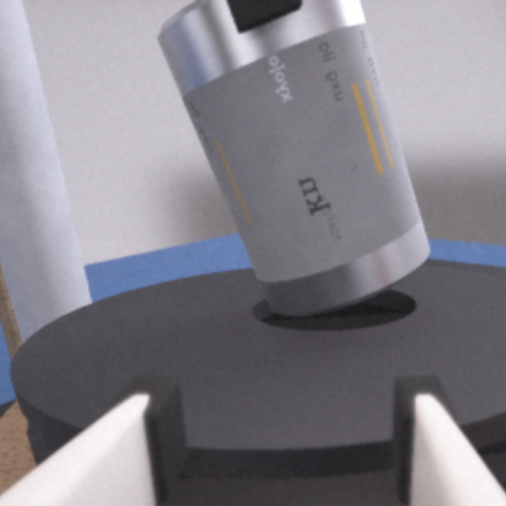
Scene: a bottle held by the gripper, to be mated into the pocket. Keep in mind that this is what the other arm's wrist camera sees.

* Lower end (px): (350, 281)
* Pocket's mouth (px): (334, 305)
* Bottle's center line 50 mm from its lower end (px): (300, 142)
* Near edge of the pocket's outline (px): (334, 330)
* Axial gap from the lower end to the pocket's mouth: 11 mm
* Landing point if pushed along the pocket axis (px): (350, 310)
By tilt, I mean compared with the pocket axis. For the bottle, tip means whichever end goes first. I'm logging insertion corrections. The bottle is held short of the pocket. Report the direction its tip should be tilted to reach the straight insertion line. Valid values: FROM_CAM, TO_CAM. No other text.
TO_CAM
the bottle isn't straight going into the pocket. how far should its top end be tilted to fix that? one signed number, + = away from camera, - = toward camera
+1.6°
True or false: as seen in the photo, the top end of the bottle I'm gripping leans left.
True
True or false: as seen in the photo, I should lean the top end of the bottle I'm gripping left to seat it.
False
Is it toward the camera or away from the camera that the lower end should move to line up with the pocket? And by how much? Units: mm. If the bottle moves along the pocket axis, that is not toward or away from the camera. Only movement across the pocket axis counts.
Hard to tell from this view: somewhere between 5 mm away and 16 mm away. I'd look again from closer, or from another side.
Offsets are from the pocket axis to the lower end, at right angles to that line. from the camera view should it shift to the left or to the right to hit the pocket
to the left
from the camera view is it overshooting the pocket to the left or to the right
to the right
